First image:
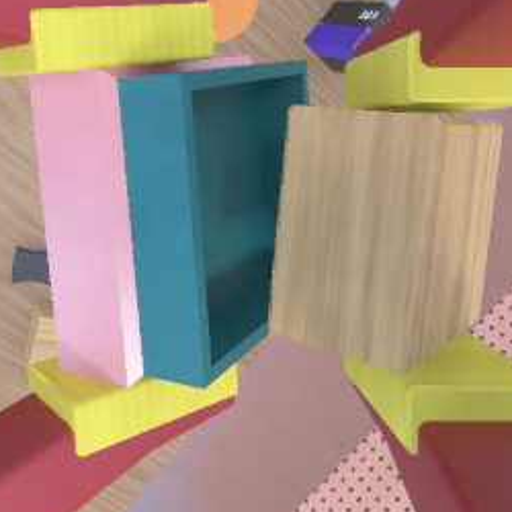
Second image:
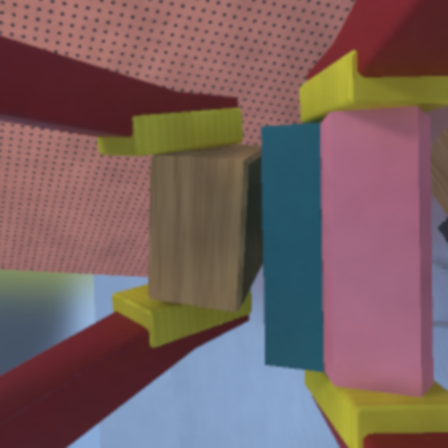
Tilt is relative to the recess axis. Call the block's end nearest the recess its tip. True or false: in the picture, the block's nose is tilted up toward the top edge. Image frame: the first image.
True
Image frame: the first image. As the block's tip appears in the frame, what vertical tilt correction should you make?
Tip tilted down
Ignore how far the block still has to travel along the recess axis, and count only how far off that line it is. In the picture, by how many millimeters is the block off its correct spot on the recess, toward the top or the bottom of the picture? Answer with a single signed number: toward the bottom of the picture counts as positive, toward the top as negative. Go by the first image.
+0.7 mm
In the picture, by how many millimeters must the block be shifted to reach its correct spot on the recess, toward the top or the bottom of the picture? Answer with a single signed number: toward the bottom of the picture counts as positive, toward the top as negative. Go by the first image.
-0.7 mm
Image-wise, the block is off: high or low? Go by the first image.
Low
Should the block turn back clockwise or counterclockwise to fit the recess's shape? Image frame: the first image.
counterclockwise
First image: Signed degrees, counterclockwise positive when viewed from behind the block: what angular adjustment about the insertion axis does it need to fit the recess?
+8
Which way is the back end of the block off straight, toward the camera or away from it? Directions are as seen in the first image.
Toward the camera, by 4°.
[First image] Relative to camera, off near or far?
Far
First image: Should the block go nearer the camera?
Yes
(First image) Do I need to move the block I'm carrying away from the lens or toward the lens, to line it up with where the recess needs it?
I need to move it toward the lens.
